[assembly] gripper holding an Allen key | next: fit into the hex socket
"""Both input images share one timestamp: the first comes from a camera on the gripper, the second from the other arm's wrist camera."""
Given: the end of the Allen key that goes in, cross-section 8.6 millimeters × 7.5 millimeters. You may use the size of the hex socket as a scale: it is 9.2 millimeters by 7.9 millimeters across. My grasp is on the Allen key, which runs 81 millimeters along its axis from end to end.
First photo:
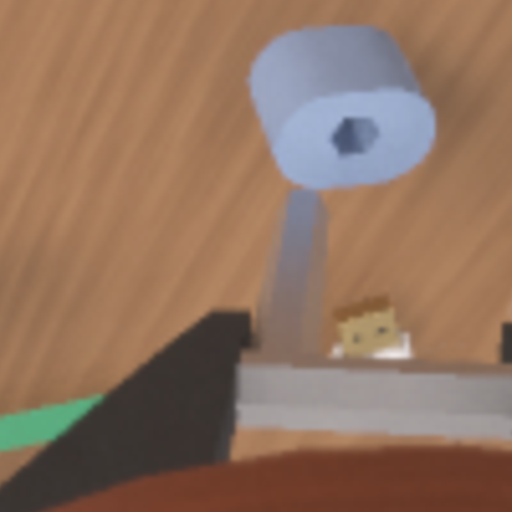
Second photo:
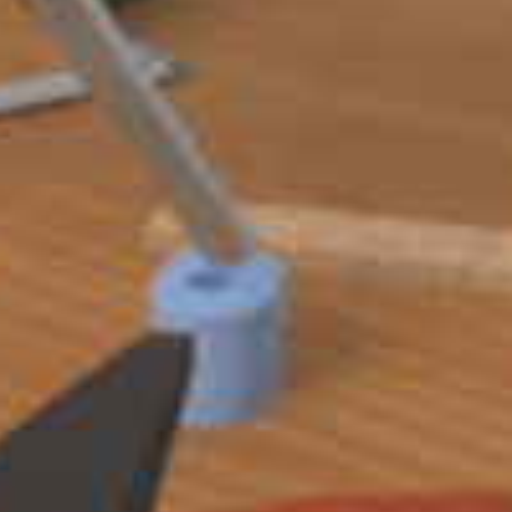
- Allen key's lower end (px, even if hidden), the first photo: (303, 211)
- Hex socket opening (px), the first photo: (355, 136)
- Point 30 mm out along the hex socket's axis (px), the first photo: (408, 257)
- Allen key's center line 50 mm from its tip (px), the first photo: (289, 312)
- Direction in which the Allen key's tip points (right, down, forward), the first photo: [0.08, -0.31, 0.95]
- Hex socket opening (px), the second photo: (211, 281)
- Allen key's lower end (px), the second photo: (234, 254)
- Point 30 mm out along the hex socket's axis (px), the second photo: (211, 105)
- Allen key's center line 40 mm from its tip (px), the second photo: (96, 51)
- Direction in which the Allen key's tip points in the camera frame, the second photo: [0.48, 0.69, 0.54]
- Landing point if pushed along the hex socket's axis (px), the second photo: (233, 313)
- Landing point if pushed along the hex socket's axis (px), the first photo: (288, 172)
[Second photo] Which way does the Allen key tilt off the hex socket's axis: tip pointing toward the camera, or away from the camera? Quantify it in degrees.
Away, 12 degrees
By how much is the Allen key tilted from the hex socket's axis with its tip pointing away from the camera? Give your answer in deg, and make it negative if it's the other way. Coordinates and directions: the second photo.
+12
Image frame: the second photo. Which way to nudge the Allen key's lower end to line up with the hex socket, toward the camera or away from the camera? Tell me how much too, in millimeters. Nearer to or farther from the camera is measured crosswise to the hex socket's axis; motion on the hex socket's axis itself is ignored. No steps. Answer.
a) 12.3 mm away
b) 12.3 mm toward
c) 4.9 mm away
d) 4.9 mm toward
a
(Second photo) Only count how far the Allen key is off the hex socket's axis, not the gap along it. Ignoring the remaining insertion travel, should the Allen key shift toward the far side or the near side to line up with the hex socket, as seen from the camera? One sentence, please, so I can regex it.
It should shift toward the far side.
